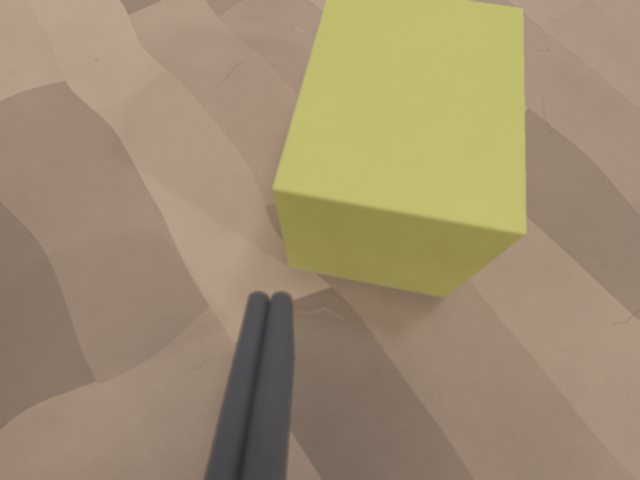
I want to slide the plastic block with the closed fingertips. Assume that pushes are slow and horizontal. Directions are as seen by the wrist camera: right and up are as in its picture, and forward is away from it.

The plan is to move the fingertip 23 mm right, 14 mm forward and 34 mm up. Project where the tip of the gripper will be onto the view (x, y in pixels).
[367, 188]

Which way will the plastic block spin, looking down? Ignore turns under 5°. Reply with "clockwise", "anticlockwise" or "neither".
neither

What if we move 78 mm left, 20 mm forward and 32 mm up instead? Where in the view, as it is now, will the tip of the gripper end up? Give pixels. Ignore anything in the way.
[1, 199]
